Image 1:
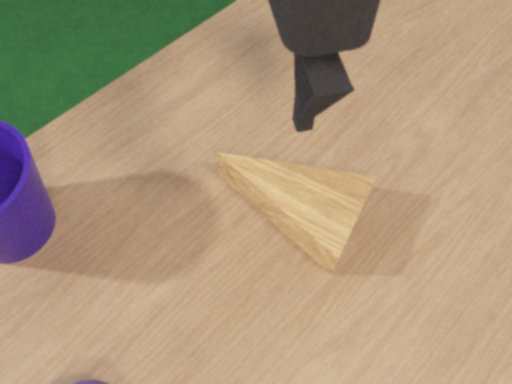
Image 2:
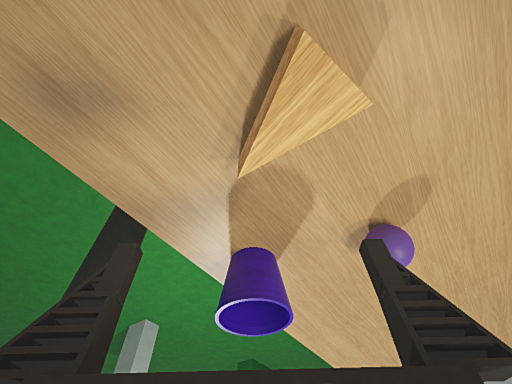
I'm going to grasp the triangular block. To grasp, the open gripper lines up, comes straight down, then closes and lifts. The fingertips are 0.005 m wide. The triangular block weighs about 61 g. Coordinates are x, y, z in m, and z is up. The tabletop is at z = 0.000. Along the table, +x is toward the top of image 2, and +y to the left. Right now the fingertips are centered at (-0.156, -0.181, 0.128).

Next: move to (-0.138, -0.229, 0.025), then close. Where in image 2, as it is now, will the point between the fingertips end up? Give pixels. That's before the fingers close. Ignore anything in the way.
(321, 110)

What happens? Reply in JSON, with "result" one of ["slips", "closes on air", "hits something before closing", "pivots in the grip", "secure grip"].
{"result": "secure grip"}
